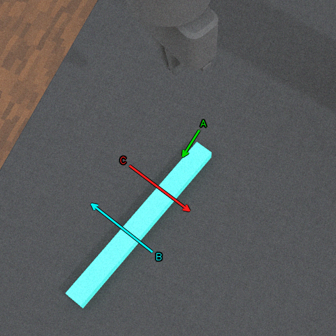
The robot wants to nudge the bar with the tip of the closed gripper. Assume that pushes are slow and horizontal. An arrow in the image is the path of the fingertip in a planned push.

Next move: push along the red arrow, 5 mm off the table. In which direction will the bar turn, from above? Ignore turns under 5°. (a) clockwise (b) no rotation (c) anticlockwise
a
